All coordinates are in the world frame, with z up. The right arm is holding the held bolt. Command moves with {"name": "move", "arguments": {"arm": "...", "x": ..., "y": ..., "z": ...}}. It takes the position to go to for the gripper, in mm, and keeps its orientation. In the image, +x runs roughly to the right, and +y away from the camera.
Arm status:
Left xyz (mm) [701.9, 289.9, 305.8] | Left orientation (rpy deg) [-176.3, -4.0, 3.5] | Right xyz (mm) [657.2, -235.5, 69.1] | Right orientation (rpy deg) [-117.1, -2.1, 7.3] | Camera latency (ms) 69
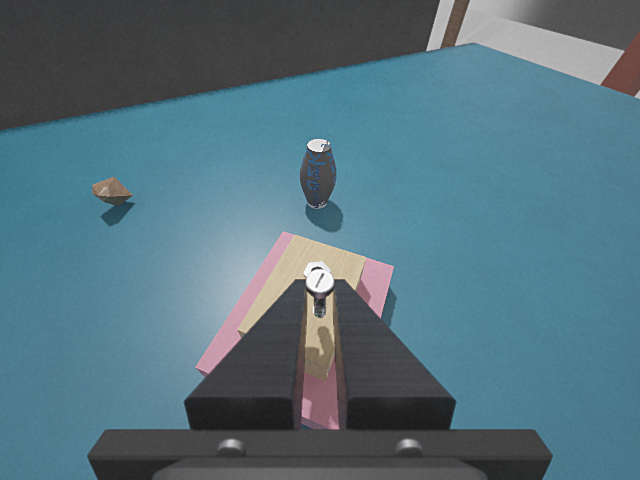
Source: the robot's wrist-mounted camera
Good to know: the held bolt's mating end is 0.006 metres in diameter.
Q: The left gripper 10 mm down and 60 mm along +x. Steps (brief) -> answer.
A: Now at [701.9, 289.9, 305.8]
Move by [60.0, 0.0, -10.0]
x: 701.9 + 60.0 = 761.9
y: 289.9 + 0.0 = 289.9
z: 305.8 - 10.0 = 295.8
So: {"name": "move", "arguments": {"arm": "left", "x": 761.9, "y": 289.9, "z": 295.8}}

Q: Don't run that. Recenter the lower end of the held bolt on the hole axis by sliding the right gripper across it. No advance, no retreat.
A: {"name": "move", "arguments": {"arm": "right", "x": 652.4, "y": -207.6, "z": 69.1}}
